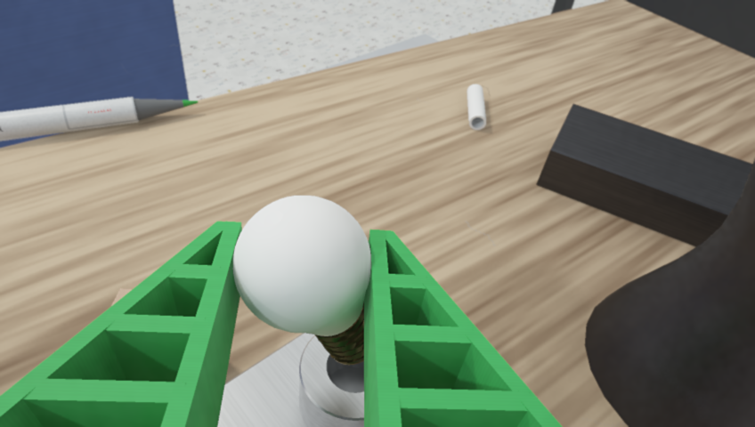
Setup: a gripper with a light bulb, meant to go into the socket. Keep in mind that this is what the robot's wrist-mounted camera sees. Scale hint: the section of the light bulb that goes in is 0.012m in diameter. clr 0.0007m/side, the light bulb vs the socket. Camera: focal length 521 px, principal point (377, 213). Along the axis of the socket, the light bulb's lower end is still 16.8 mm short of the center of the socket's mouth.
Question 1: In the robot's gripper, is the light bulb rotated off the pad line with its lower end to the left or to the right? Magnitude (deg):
Right, 24°

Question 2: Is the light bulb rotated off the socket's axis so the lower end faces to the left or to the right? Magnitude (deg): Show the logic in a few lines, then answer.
Lower end at (355, 340)
30 mm back along its center line: (294, 250)
If it were straight, that would be at (368, 241)
The difference has a component of 72.4 px to the left
At about 5.91 px/mm, that's 72.4 / 5.91 = 12.3 mm
Its rear end leans asin(12.3 / 30) = 24° that way, so its lower end points to the right
=> Right, 24°

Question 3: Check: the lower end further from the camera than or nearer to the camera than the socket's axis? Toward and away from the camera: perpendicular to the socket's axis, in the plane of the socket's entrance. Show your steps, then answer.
Lower end at (355, 340), socket at (354, 366)
Gap along the axis ≈ 16.8 mm
Pushed straight in, it lands at (349, 380)
Its miss has a component of 15.2 px nearer to the camera
Scale that way ≈ 3.9 px/mm
Offset = 15.2 / 3.9 = 3.9 mm
=> Nearer

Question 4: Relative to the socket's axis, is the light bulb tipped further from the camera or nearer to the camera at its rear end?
Nearer
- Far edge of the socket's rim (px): (358, 341)
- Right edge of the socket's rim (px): (383, 370)
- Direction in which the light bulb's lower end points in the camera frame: [0.31, 0.67, 0.67]
